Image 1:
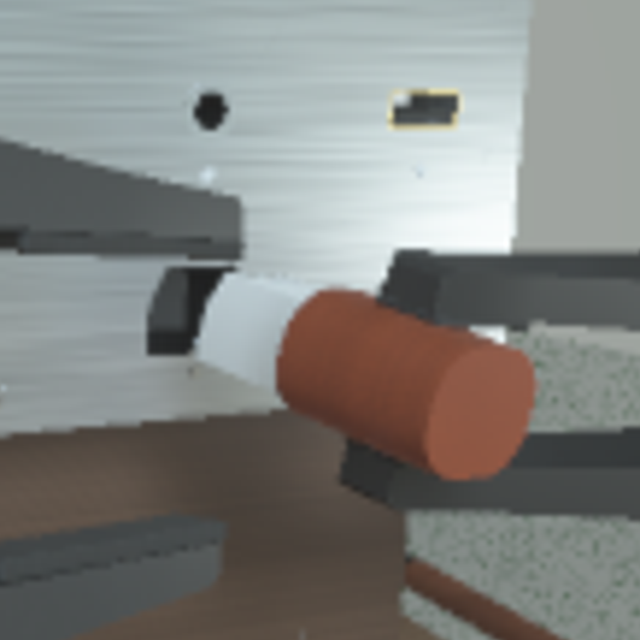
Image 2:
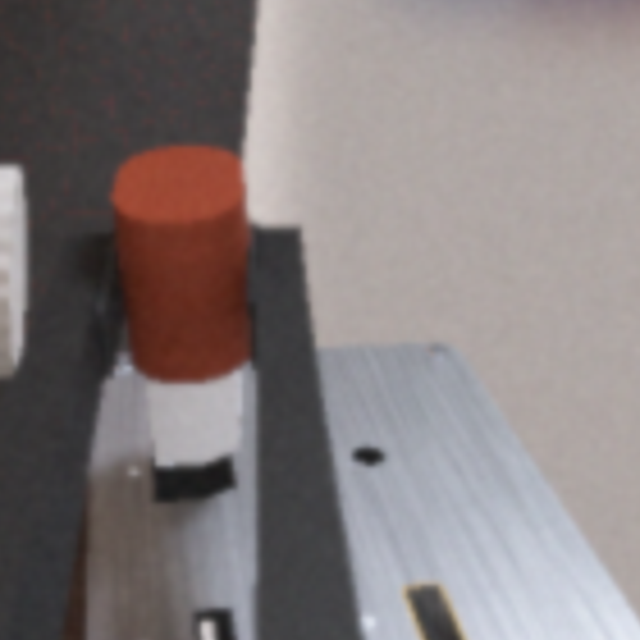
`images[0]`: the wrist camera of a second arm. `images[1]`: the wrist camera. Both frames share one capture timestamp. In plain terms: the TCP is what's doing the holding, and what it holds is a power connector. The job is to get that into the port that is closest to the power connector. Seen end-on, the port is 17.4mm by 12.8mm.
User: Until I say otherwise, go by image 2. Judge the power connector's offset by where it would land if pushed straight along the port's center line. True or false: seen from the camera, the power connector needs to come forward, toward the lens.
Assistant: False

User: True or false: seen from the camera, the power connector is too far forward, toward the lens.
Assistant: True

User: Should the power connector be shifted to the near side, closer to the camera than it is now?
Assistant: No

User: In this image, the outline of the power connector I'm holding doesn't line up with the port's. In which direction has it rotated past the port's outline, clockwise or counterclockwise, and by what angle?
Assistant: Clockwise, 7°.

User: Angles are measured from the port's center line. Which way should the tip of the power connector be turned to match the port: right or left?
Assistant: Left

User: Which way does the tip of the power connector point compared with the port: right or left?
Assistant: Right

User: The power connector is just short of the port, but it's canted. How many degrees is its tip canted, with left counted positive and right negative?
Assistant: -5°

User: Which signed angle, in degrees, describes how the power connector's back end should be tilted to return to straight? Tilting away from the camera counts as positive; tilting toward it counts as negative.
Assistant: +11°

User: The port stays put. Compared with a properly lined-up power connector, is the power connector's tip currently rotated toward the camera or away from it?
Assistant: The tip is rotated 11° away from the camera.
